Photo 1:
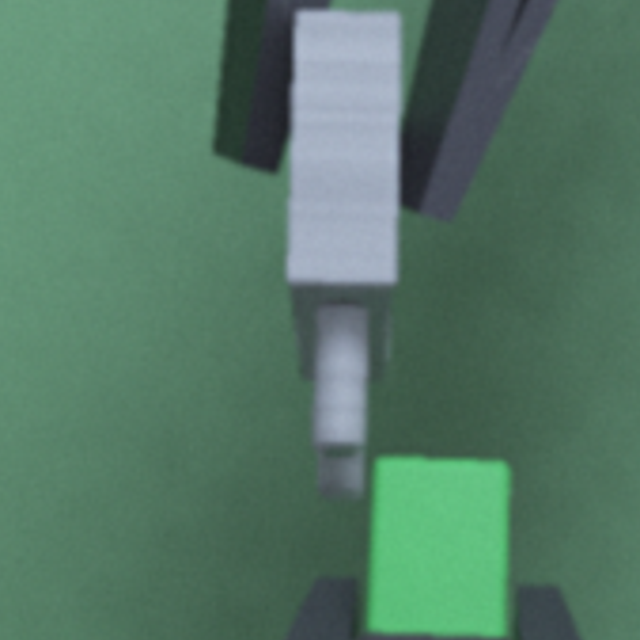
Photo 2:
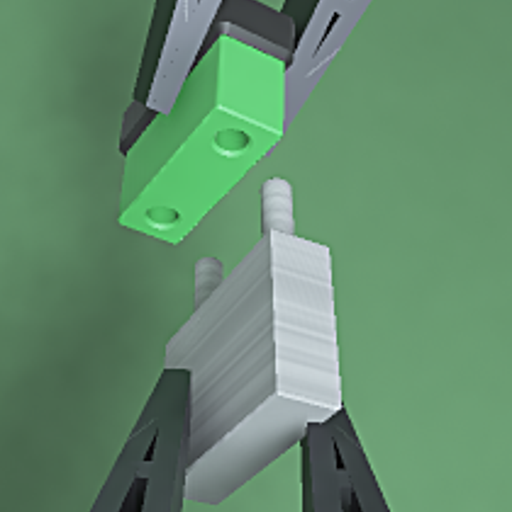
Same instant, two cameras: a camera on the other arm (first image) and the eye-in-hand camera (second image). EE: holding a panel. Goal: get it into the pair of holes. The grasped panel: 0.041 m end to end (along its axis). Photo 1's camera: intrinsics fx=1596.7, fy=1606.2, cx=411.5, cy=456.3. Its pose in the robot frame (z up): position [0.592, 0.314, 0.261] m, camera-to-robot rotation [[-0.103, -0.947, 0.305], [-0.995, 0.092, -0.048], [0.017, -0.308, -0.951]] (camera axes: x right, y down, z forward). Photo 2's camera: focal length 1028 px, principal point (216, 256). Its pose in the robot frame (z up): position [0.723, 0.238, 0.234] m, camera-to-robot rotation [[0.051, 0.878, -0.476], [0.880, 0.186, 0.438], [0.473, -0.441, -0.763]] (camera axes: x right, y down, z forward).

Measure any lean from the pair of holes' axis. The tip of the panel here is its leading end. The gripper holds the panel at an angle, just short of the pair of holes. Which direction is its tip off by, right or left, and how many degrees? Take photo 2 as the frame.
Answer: Left, 3 degrees
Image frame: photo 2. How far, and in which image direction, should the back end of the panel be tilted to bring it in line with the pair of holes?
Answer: 3° to the left
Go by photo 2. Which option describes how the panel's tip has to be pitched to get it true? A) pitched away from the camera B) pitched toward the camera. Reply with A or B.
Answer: B
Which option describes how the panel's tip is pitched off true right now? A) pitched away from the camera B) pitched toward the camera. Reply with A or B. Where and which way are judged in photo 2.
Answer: A
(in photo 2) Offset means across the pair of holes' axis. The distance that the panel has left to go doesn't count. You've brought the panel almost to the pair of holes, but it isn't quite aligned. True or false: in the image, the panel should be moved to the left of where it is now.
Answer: True
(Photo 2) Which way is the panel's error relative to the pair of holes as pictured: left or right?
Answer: Right
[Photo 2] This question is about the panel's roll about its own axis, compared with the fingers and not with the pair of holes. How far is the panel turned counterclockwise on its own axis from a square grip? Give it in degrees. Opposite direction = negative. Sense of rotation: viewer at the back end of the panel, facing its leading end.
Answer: -28
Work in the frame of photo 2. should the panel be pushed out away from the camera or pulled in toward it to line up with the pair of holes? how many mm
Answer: pulled in toward the camera, 6.9 mm
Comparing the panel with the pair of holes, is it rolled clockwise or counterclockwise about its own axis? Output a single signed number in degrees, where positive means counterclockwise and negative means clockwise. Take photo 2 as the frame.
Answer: 3
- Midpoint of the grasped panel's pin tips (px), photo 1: (339, 477)
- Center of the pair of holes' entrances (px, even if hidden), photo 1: (440, 506)
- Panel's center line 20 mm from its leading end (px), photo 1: (344, 283)
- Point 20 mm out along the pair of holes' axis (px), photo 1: (447, 311)
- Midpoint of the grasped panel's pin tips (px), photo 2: (240, 226)
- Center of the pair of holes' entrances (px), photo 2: (195, 182)
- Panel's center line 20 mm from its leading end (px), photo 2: (242, 329)
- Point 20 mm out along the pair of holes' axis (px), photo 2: (186, 287)
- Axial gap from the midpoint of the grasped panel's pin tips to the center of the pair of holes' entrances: 3.1 mm
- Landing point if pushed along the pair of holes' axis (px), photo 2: (241, 211)
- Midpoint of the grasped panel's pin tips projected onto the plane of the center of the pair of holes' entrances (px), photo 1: (337, 508)
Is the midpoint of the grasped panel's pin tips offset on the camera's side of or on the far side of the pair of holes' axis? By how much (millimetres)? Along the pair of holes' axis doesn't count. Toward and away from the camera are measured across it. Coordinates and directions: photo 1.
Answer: 2.8 mm to the far side
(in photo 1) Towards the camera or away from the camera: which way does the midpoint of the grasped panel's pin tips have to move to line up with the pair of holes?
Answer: Towards
